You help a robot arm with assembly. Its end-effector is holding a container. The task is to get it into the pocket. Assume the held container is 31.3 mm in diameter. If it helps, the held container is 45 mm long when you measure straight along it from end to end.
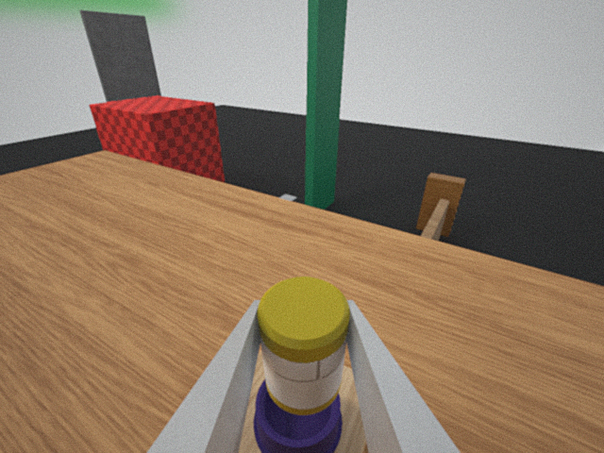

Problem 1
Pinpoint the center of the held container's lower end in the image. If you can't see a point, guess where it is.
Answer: (303, 378)
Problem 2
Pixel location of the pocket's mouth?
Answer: (298, 400)
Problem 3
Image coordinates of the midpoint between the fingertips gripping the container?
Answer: (303, 316)
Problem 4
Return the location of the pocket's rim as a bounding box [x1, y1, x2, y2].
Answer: [263, 369, 332, 437]
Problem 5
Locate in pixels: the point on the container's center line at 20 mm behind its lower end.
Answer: (303, 349)
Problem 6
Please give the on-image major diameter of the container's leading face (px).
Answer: 65
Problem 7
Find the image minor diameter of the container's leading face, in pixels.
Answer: 62
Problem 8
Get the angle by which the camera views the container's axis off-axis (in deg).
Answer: 29
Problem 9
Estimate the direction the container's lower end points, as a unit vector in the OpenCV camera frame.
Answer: [0.00, 0.82, 0.58]
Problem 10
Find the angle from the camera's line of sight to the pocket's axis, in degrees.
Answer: 31
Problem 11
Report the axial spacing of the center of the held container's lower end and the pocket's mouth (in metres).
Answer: 0.0270
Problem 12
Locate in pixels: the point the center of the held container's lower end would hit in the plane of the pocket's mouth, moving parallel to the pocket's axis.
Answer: (302, 413)
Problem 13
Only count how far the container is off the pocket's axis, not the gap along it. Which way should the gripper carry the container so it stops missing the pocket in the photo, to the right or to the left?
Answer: It should carry it to the left.
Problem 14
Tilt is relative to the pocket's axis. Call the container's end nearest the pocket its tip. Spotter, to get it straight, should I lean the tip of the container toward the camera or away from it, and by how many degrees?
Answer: Toward the camera, 4°
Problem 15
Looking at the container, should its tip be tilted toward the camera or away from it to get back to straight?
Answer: toward
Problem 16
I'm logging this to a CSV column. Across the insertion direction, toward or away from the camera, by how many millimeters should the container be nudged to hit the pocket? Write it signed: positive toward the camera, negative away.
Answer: -6.4
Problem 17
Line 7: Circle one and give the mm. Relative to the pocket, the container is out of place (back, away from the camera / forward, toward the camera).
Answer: Forward, toward the camera, 6.4 mm
